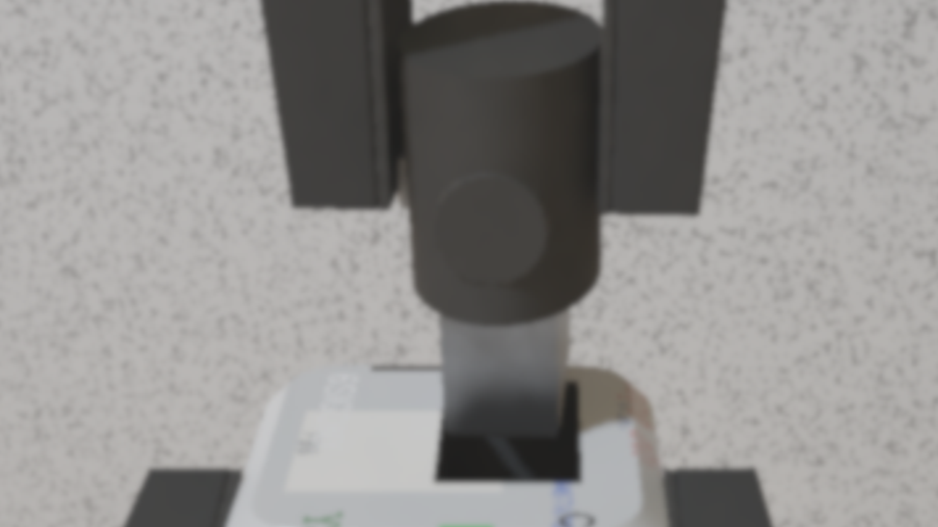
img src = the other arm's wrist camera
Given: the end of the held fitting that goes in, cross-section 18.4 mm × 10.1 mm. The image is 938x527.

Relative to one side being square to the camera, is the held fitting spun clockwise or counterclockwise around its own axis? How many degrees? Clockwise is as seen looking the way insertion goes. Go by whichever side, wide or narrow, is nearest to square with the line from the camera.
clockwise, 6 deg
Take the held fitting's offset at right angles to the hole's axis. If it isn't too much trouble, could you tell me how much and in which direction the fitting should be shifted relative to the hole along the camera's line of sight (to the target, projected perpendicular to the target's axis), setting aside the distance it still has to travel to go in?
6.7 mm toward the camera
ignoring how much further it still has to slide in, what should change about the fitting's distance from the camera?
make it closer
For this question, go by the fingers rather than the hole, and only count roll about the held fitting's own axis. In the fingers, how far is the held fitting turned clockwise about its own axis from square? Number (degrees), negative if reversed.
1
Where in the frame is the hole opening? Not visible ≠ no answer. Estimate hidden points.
(510, 429)
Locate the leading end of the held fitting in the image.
(510, 394)
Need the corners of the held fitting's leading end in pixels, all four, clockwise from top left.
(469, 355), (567, 357), (555, 438), (448, 435)
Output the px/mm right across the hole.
11.1
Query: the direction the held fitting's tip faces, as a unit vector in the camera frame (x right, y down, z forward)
[0.01, 0.84, 0.54]
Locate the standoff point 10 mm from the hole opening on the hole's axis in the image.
(508, 325)
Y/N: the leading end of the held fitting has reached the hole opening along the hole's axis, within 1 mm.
yes
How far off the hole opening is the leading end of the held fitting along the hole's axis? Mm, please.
0.3 mm
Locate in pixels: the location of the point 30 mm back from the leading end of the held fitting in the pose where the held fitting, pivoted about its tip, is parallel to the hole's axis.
(506, 67)
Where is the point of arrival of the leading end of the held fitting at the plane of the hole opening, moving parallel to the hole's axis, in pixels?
(510, 397)
